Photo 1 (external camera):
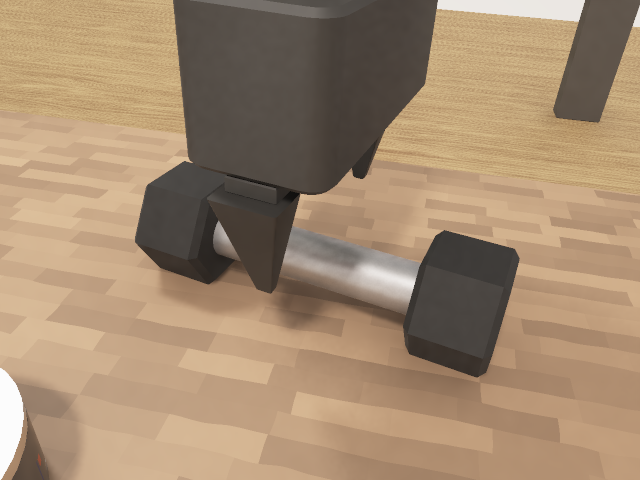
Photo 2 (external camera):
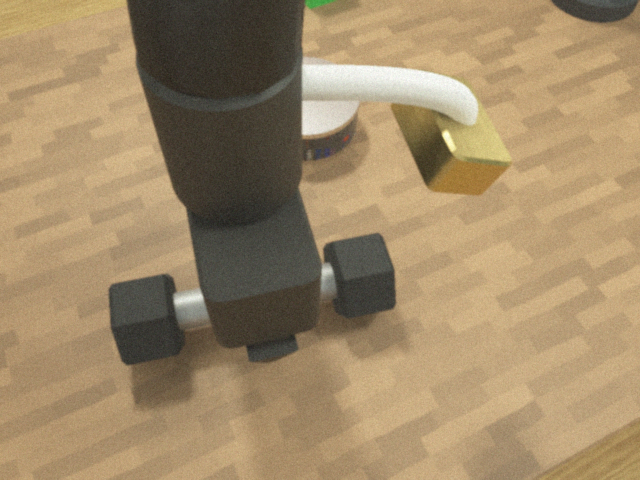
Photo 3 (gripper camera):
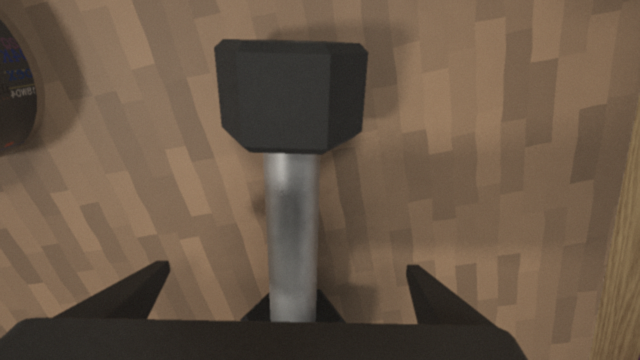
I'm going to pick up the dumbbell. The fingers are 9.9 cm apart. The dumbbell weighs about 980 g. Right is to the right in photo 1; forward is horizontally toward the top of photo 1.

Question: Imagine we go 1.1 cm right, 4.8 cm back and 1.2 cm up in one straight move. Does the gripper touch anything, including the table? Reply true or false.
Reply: false
